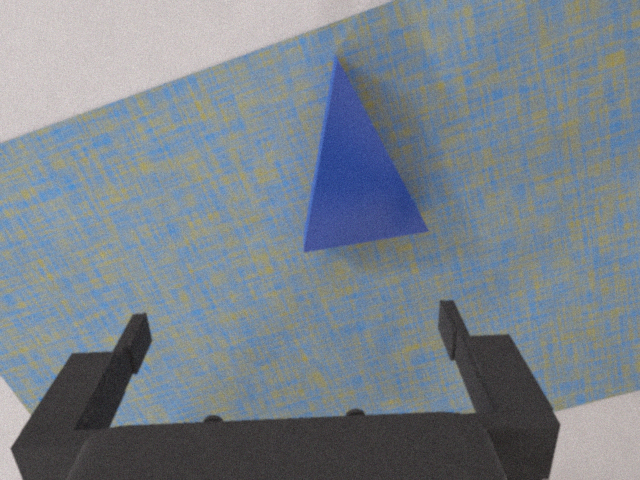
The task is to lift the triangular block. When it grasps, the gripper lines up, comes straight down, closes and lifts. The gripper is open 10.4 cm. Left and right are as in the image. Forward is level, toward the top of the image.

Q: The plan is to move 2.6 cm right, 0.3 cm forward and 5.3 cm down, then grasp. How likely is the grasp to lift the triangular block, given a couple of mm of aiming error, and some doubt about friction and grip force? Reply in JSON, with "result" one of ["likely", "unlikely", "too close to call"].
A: {"result": "too close to call"}

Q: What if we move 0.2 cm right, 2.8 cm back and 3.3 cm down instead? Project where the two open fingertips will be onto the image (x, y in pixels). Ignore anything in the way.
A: (182, 335) and (419, 325)
